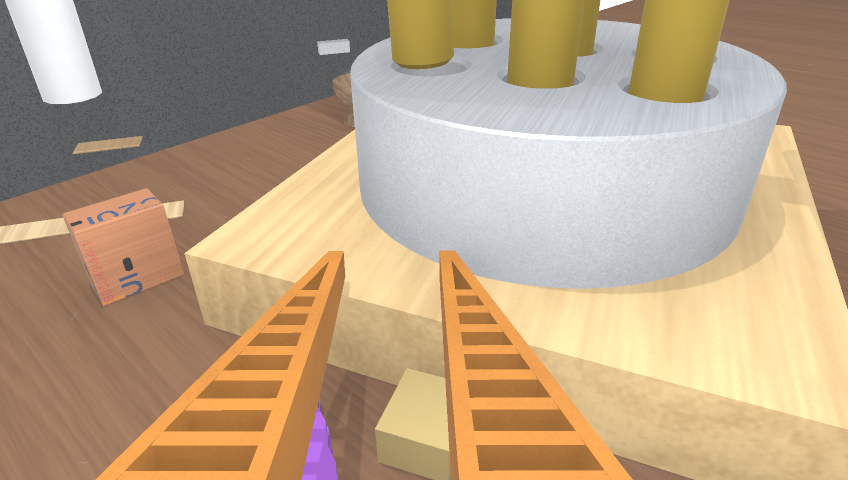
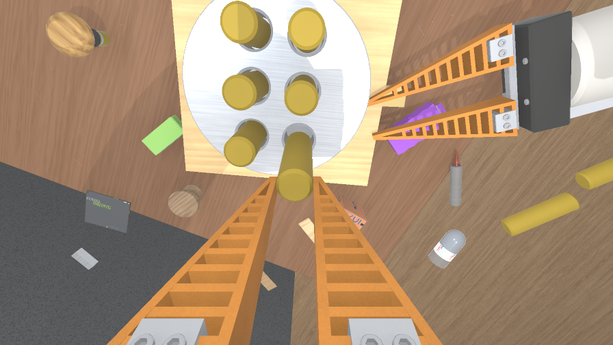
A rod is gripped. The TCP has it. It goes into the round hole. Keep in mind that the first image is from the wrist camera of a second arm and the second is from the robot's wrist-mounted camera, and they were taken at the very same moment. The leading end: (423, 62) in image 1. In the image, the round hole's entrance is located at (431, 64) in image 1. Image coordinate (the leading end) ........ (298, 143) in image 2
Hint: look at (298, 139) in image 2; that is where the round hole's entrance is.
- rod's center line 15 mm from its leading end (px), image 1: (420, 20)
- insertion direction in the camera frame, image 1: [0.02, 0.84, 0.54]
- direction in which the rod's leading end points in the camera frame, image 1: [0.07, 0.85, 0.53]
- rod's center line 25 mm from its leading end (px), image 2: (297, 153)
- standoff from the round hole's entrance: 0.6 mm
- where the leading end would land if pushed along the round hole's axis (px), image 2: (298, 143)
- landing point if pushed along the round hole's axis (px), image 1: (423, 63)
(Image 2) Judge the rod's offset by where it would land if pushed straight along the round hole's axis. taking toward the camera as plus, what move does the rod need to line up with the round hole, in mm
+3.2 mm
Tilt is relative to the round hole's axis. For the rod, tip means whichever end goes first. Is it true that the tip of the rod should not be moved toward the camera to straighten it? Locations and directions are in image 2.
Yes
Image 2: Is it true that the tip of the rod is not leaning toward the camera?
No
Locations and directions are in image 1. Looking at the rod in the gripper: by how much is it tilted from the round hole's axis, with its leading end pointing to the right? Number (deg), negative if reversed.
3
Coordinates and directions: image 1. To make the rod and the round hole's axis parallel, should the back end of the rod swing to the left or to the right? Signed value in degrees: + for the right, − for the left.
3
